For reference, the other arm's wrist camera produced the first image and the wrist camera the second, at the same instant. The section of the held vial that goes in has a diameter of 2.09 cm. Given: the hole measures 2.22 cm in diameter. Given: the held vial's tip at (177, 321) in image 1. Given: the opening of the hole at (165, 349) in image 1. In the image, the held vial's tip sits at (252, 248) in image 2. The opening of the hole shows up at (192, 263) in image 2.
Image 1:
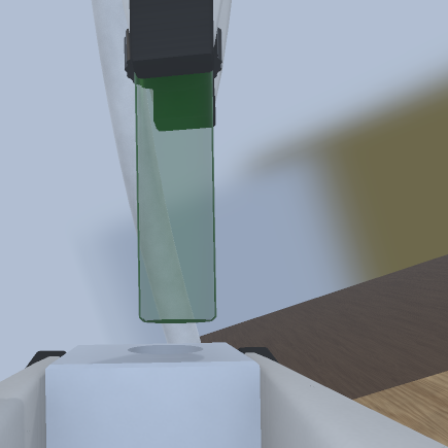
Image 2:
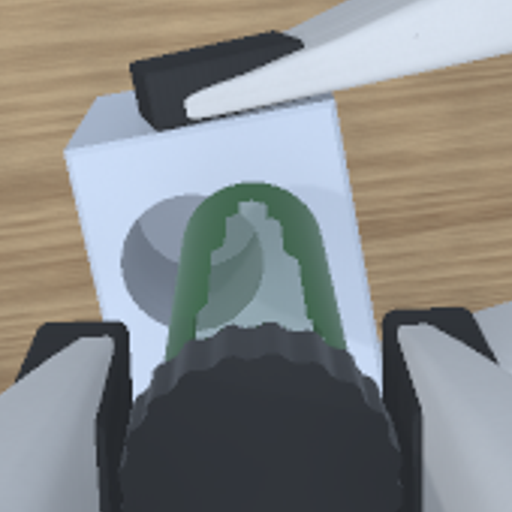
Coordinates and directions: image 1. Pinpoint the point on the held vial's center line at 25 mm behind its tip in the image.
(175, 228)

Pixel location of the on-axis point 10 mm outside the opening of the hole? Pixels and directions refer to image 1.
(164, 315)

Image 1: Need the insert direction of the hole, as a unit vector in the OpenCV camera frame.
[0.02, 1.00, 0.00]

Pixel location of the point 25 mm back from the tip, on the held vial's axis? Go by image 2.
(254, 304)

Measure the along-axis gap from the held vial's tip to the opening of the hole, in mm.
8.8

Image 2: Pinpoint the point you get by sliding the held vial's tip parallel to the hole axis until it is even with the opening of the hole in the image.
(252, 232)

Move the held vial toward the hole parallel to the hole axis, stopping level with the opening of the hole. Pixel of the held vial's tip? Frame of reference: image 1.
(178, 353)

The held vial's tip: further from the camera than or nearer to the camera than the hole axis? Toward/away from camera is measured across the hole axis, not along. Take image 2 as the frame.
nearer

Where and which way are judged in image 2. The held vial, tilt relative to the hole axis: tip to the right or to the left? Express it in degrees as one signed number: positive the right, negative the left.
0

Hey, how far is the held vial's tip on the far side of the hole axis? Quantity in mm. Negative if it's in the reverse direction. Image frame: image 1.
-9.9

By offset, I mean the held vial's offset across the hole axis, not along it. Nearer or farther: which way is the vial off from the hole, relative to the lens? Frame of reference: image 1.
Nearer
